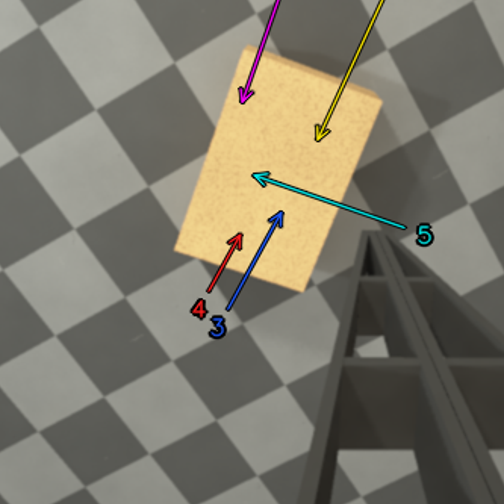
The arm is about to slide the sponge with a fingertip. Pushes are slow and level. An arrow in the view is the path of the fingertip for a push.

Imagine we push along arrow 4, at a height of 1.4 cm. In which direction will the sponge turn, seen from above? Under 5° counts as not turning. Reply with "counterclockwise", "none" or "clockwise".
none
